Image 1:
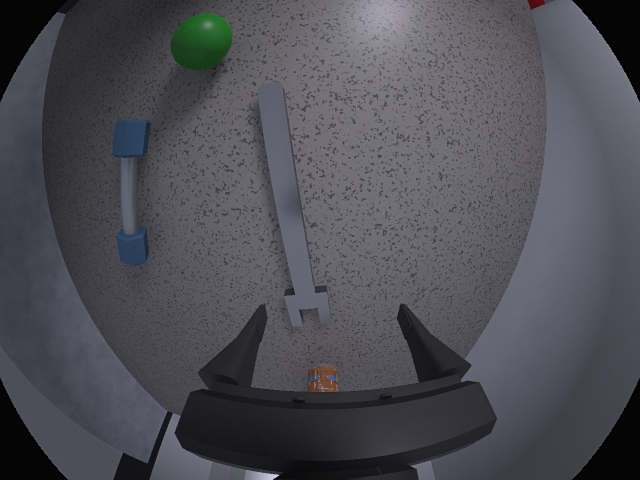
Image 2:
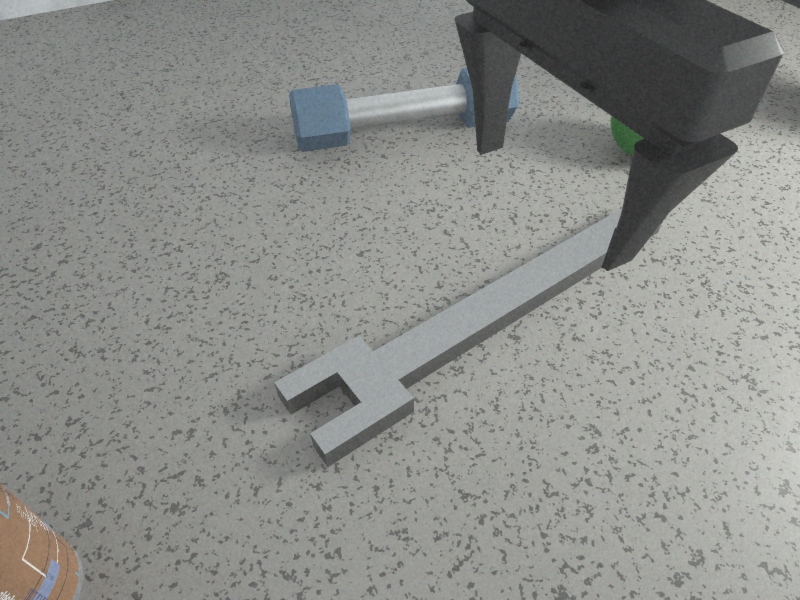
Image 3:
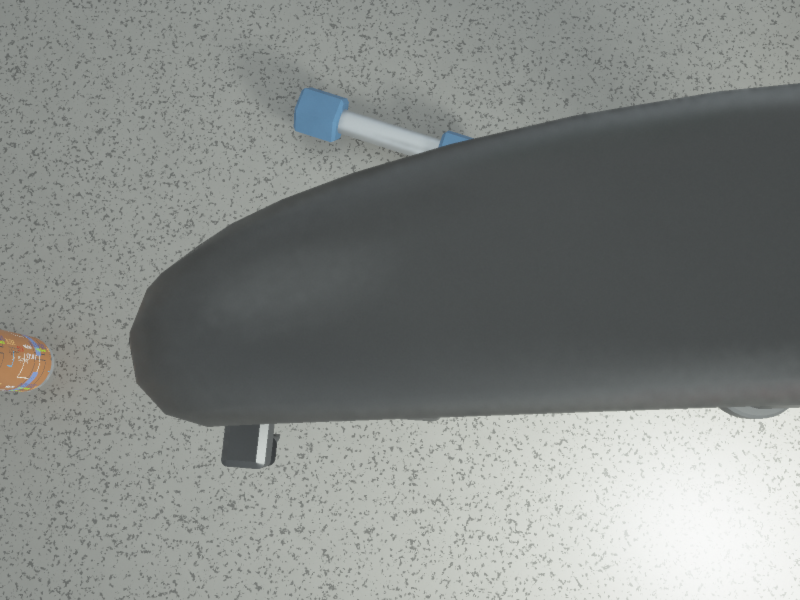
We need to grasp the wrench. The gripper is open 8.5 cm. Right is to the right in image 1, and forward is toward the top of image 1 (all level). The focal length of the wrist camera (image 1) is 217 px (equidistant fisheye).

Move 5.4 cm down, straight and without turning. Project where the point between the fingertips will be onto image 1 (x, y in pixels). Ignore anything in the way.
(330, 268)

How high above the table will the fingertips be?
6.7 cm

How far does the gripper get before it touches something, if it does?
All the way
